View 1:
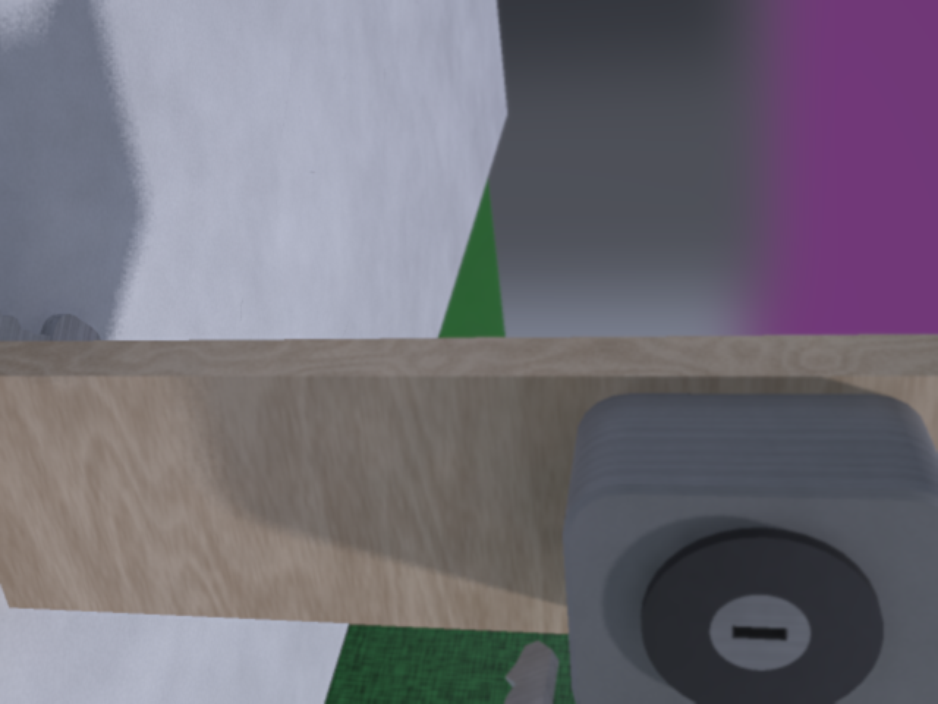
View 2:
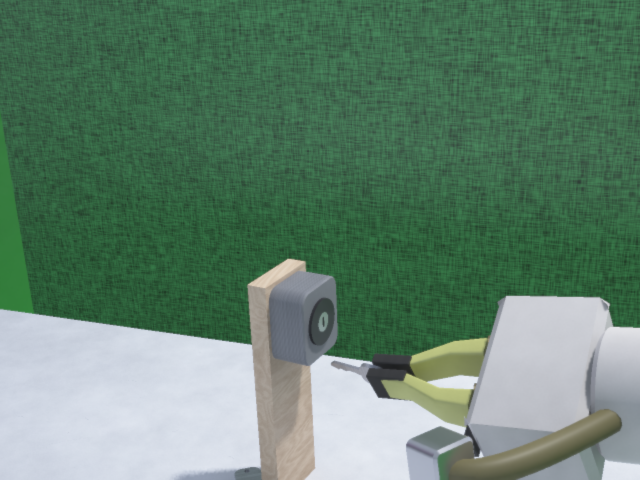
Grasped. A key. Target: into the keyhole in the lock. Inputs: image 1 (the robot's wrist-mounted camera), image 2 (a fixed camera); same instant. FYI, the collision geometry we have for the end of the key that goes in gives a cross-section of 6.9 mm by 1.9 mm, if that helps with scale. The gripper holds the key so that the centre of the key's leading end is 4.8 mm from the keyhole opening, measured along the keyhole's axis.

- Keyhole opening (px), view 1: (759, 633)
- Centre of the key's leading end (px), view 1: (535, 648)
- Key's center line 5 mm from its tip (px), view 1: (530, 674)
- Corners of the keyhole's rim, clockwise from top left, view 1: (732, 625), (787, 627), (787, 640), (732, 638)
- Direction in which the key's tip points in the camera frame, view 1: [0.18, -0.41, 0.90]
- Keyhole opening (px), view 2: (323, 321)
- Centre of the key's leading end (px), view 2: (331, 363)
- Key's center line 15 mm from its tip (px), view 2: (351, 369)
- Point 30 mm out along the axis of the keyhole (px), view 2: (364, 330)
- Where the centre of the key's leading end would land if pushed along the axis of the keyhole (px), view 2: (325, 362)
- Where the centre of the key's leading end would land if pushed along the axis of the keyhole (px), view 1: (539, 624)

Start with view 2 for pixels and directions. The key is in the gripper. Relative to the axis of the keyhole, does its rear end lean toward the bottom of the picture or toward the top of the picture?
Down

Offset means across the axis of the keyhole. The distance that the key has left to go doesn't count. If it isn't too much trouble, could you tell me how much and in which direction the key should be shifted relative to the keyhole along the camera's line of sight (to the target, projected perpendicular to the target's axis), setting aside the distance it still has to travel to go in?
15 mm toward the camera

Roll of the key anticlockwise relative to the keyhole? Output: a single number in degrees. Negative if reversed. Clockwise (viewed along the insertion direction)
28

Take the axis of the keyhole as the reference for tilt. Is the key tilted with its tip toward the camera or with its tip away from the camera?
It's tilted 2° with its tip away from the camera.

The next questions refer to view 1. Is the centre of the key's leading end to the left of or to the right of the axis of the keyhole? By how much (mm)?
29 mm left

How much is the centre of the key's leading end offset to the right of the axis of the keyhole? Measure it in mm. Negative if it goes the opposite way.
-29
